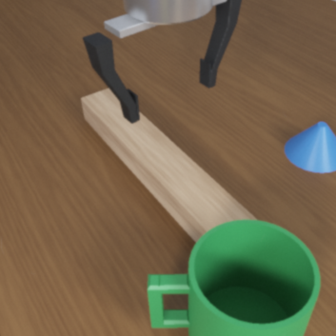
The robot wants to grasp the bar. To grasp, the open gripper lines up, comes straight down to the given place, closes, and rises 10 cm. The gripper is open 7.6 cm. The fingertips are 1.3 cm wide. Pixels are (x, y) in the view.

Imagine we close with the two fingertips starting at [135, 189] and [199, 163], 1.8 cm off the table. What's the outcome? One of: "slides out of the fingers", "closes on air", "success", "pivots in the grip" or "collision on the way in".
success
